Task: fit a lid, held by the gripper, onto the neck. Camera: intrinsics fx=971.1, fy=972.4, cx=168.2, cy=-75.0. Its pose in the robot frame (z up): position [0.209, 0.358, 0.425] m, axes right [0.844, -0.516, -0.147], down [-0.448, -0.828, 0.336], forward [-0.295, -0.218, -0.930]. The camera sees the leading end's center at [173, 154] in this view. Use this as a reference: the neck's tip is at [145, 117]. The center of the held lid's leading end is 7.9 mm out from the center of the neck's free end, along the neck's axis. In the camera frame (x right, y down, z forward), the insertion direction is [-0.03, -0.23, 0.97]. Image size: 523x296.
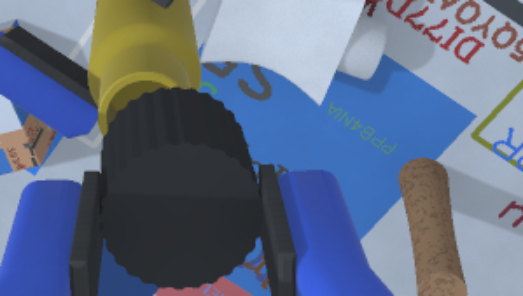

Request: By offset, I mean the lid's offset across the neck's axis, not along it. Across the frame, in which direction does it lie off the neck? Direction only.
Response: right
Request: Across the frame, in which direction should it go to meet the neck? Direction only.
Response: left
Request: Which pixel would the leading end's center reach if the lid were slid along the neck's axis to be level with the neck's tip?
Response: [171, 123]
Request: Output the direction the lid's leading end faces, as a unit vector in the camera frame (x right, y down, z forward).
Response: [-0.06, -0.26, 0.96]
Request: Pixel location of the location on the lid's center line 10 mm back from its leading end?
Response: [180, 201]
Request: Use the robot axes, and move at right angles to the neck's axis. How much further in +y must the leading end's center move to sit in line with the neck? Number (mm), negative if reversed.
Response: 2
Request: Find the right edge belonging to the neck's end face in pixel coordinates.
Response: [193, 114]
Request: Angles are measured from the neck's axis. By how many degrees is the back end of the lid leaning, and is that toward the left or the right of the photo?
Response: 1.6°, toward the right.
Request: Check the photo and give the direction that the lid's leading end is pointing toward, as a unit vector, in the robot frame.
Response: [-0.22, 0.03, -0.97]
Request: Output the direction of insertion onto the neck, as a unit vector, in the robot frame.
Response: [-0.21, 0.00, -0.98]
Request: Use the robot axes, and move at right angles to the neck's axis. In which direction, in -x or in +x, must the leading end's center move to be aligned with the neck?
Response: -x
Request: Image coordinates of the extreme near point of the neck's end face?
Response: [143, 72]
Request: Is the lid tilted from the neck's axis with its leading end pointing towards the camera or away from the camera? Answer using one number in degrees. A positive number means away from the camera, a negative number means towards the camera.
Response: -1.3
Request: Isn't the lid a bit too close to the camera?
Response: No
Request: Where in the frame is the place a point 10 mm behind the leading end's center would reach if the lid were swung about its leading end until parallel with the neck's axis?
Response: [177, 199]
